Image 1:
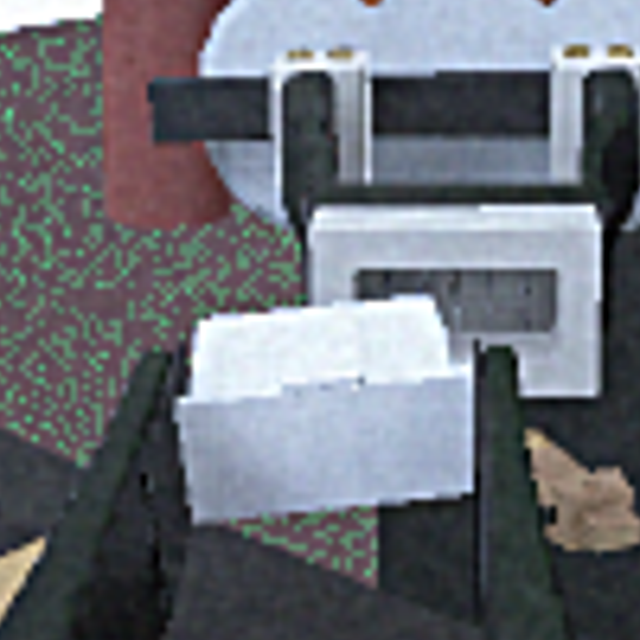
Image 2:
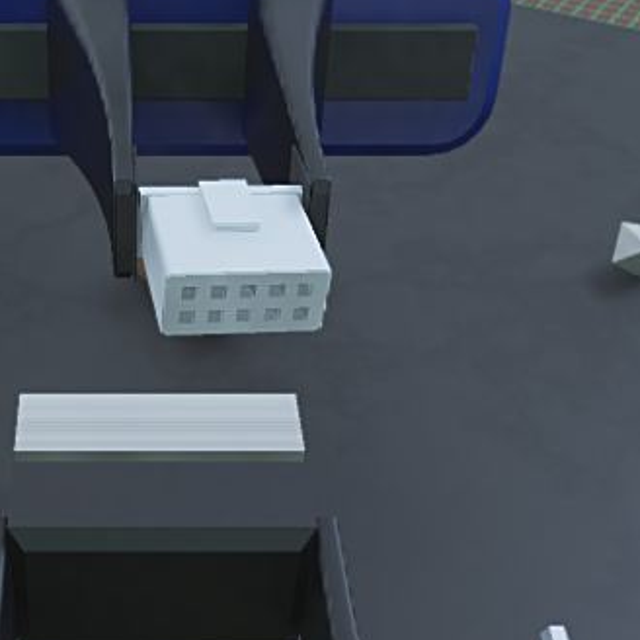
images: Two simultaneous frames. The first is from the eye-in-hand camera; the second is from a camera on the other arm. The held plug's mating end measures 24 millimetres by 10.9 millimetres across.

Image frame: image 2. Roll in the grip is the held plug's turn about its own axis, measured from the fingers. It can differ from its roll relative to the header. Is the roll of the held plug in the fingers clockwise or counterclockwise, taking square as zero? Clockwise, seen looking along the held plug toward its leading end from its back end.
Counterclockwise
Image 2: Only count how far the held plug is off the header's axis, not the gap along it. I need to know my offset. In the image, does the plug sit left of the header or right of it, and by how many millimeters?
Right of it, 13.7 mm
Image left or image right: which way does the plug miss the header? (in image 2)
Image right
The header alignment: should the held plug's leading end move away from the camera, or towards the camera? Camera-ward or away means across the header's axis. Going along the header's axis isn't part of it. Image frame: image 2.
Away
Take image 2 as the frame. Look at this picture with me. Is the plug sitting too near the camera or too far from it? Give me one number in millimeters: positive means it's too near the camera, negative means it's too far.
+3.4 mm
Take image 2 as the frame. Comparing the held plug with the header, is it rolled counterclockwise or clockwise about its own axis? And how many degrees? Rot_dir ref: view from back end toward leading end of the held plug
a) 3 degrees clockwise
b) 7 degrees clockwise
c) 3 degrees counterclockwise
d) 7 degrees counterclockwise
c
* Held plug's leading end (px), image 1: (320, 357)
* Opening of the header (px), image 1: (455, 314)
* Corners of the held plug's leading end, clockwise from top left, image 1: (195, 319), (435, 294), (443, 394), (209, 419)
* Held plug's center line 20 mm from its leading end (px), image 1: (328, 437)
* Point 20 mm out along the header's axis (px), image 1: (454, 377)
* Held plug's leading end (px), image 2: (245, 303)
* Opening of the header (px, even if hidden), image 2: (156, 455)
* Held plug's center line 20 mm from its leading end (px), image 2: (220, 227)
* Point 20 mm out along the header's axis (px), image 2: (153, 357)
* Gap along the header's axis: 26.3 mm
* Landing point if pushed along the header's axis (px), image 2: (262, 427)
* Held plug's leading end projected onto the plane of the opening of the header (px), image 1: (341, 277)
